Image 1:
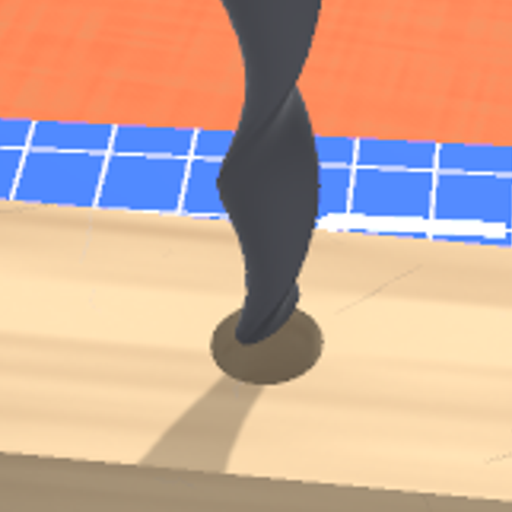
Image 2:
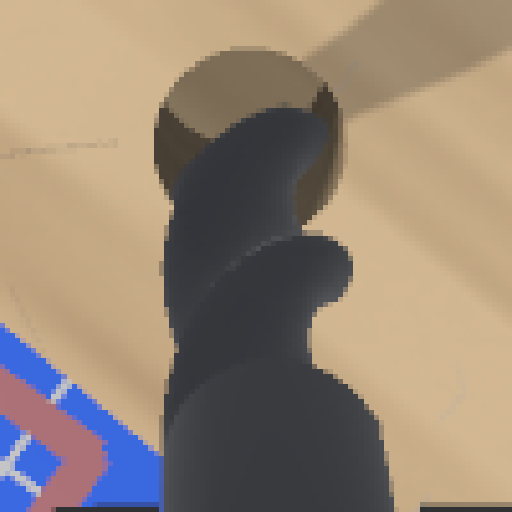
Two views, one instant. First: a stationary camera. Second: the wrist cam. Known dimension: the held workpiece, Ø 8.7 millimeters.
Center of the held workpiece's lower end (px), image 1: (268, 312)
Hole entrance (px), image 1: (267, 343)
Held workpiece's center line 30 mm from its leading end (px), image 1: (268, 40)
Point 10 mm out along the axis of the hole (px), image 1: (266, 259)
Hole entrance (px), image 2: (249, 145)
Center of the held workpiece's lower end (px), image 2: (249, 164)
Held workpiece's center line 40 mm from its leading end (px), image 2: (271, 433)
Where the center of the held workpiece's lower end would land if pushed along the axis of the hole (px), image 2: (247, 145)
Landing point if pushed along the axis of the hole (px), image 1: (268, 342)
